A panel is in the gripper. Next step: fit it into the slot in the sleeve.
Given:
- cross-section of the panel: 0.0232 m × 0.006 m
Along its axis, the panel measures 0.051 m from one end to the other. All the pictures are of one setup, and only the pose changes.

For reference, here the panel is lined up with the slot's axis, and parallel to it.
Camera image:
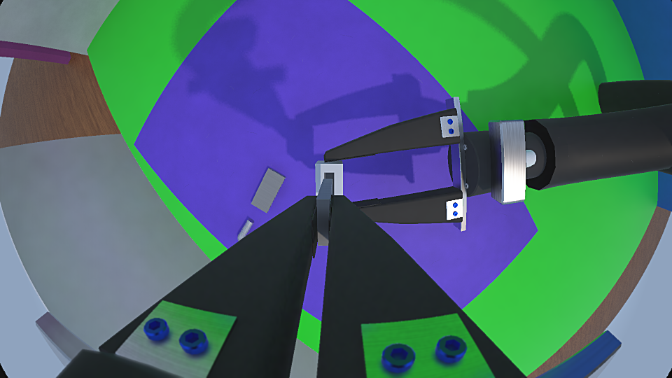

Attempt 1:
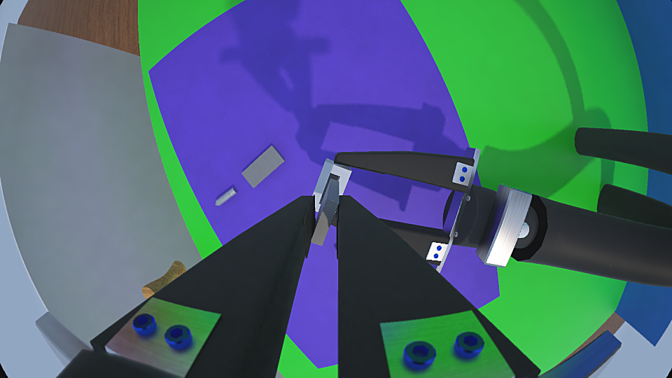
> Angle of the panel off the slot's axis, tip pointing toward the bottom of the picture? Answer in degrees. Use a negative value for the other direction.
0
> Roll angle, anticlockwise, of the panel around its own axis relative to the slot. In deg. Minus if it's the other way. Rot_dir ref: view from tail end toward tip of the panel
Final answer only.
0
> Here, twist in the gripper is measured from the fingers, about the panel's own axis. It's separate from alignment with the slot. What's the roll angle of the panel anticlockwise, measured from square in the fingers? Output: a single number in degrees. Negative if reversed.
-21
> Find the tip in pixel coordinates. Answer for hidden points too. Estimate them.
(328, 195)
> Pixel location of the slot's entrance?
(329, 190)
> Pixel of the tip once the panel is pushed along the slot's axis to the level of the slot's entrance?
(329, 190)
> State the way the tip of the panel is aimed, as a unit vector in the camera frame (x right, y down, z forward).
[0.01, -0.20, 0.98]
